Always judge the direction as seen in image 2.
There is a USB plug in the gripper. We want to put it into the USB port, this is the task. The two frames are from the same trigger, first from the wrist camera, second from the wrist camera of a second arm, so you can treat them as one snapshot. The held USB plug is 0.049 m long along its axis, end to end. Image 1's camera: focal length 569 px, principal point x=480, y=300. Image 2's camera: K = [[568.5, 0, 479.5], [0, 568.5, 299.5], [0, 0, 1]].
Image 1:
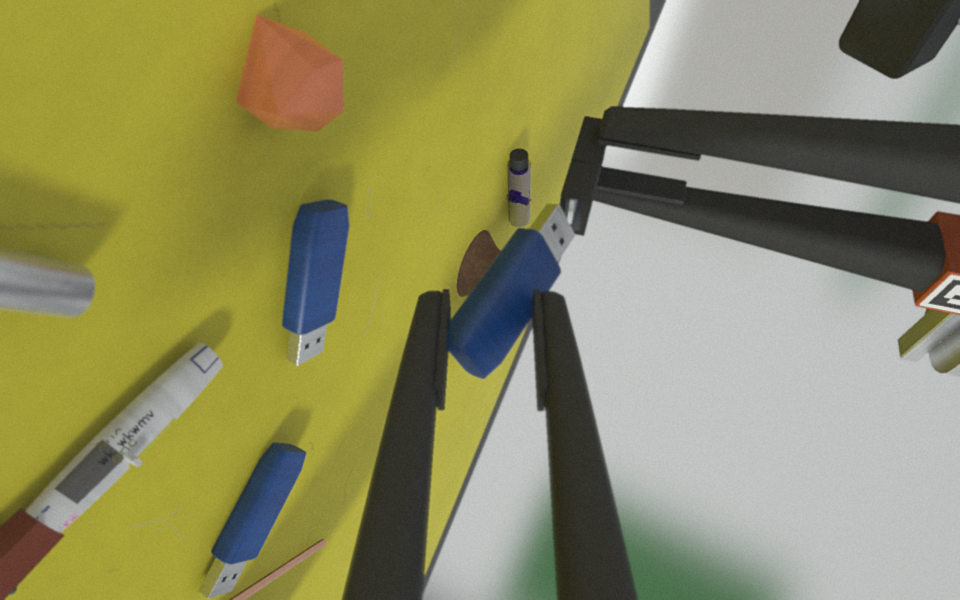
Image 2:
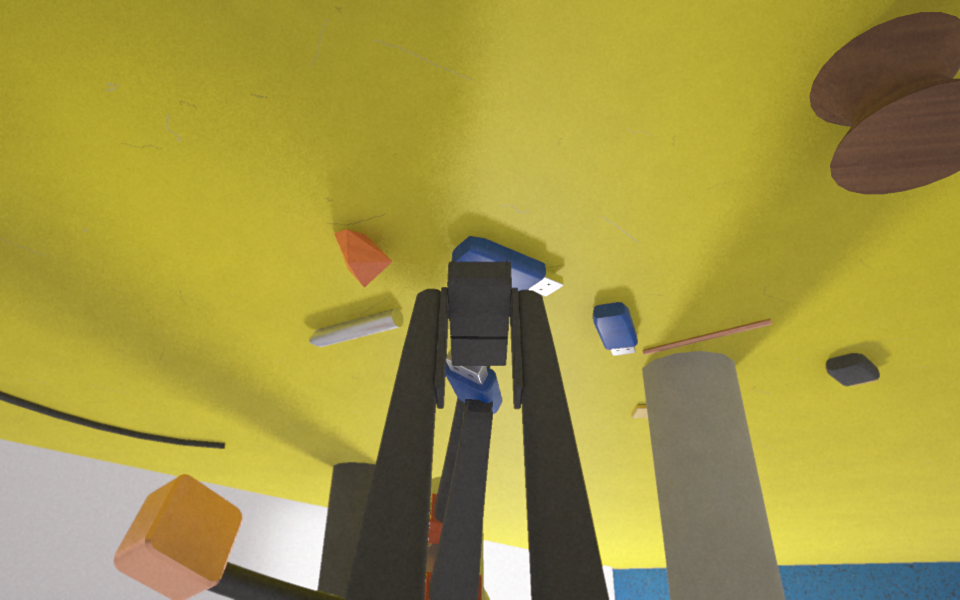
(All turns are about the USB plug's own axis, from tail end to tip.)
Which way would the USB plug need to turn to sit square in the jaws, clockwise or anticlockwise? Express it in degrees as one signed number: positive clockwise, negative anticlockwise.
-33
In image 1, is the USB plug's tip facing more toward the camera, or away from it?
Away
